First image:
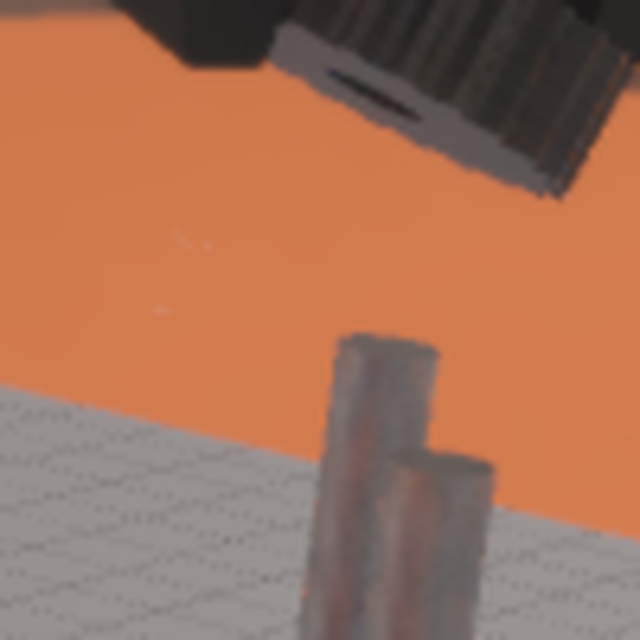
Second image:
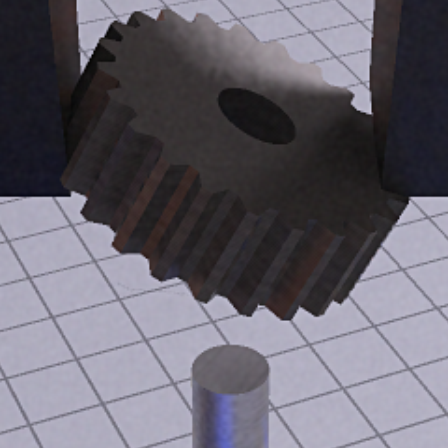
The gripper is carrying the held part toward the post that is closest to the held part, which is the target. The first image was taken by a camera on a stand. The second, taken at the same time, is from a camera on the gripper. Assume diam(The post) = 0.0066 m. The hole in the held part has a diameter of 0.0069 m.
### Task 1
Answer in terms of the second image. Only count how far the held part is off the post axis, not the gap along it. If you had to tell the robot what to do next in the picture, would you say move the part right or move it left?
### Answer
I'd say move it right.
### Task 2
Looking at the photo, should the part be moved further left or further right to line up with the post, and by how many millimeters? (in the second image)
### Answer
Further right, 1.8 mm
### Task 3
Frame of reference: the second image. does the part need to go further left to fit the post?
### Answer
no
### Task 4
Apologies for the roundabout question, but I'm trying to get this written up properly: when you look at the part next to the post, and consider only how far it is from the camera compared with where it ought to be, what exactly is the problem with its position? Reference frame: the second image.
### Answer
It's too far from the camera
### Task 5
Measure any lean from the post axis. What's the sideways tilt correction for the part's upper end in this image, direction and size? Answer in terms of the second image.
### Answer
Left, 26°
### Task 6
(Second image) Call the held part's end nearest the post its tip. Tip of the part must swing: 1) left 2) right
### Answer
2
